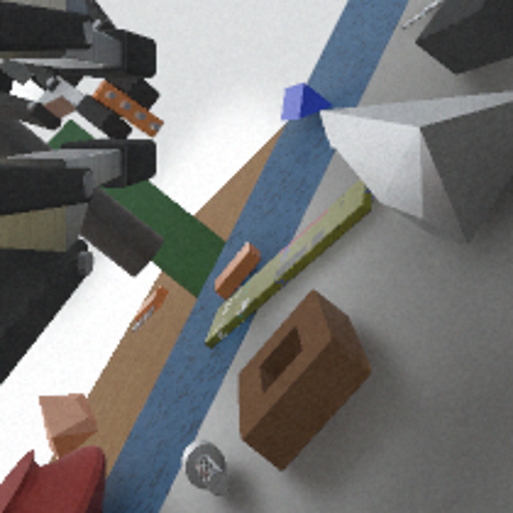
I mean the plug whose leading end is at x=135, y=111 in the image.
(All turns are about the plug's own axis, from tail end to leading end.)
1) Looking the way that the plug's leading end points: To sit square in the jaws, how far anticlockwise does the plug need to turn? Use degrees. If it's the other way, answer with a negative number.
4
